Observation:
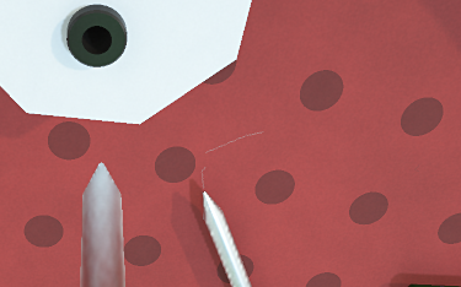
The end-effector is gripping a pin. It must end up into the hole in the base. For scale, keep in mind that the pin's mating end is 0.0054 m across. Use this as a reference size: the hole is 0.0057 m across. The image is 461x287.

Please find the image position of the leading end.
(101, 165)
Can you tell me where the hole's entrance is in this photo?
(96, 40)
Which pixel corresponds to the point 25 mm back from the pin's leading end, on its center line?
(102, 282)
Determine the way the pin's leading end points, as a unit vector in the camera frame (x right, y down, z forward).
[-0.01, -0.68, 0.74]
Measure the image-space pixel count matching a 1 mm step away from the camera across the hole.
5.0
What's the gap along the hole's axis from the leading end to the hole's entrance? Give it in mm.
42.4 mm
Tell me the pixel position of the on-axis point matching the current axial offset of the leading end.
(97, 168)
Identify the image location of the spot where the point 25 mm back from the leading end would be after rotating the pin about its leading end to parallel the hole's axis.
(102, 282)
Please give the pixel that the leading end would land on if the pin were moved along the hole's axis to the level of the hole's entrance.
(99, 37)
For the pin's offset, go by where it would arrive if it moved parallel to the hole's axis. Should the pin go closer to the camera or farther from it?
Farther
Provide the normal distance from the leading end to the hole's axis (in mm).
0.9 mm
